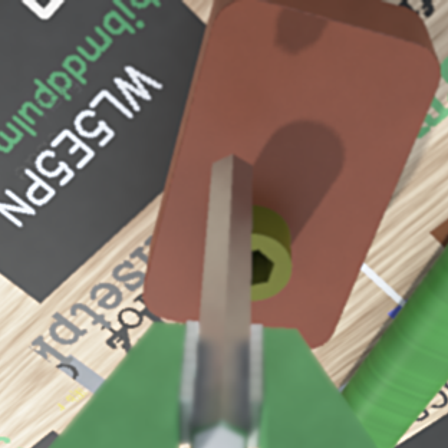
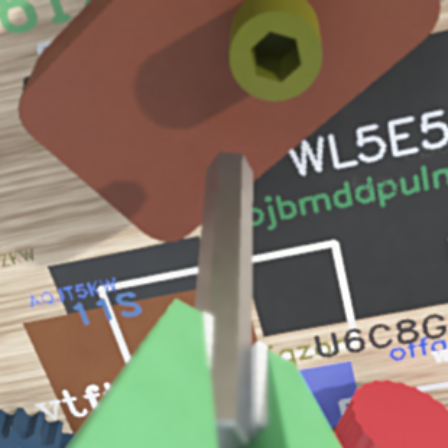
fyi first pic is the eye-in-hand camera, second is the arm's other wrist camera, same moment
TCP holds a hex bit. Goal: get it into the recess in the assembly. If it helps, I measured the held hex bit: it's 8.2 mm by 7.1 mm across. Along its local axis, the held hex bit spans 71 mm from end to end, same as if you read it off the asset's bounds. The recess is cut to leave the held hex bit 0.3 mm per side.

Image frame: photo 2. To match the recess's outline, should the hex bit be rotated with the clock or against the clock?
with

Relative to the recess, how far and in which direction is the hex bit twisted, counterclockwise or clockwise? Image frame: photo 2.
It's twisted 13° counterclockwise.

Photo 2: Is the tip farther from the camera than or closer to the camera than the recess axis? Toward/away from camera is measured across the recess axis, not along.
farther

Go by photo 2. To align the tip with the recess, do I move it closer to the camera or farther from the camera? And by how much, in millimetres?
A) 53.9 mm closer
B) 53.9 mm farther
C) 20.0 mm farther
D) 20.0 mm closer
D
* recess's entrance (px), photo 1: [252, 268]
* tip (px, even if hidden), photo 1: [232, 173]
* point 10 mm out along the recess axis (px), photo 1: [251, 298]
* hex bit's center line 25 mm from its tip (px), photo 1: [228, 248]
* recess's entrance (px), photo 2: [275, 57]
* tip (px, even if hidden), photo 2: [229, 169]
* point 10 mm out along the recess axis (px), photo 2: [276, 81]
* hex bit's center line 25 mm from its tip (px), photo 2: [226, 244]
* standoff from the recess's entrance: 1.3 mm
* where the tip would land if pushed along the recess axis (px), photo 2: [229, 166]
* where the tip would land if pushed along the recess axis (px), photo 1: [232, 169]
